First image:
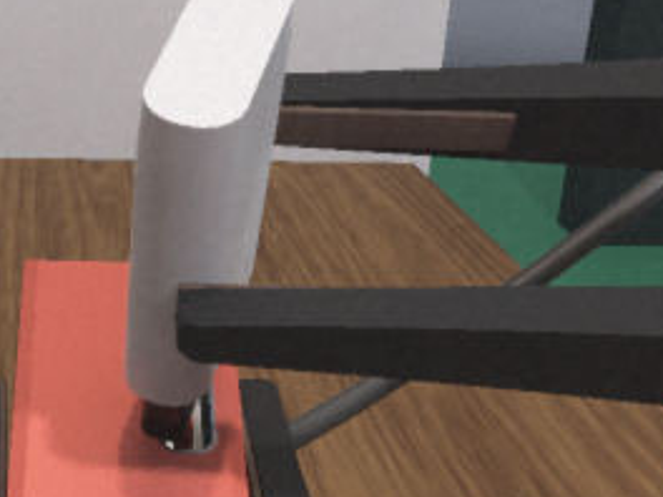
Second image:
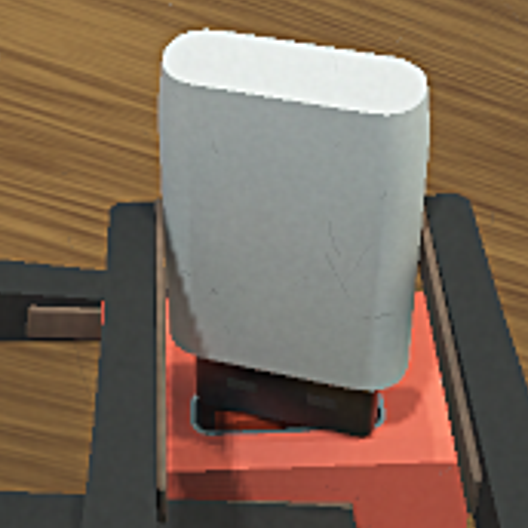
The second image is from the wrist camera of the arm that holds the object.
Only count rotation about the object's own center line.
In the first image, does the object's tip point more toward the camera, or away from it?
away

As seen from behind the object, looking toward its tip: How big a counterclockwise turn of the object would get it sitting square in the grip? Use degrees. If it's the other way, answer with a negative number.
18

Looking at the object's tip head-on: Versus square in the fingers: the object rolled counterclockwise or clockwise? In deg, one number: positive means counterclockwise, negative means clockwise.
18
